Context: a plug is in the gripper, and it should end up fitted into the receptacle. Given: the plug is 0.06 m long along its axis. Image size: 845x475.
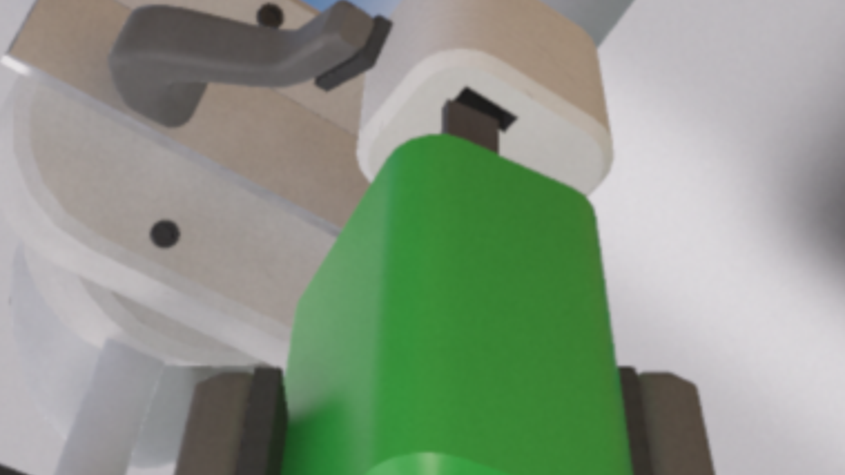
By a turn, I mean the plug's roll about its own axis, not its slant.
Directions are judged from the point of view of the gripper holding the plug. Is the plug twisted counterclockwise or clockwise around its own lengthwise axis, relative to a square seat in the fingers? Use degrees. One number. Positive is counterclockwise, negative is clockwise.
-28.3
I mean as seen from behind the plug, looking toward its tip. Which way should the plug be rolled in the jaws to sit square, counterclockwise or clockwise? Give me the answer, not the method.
counterclockwise
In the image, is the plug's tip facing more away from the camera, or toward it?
away
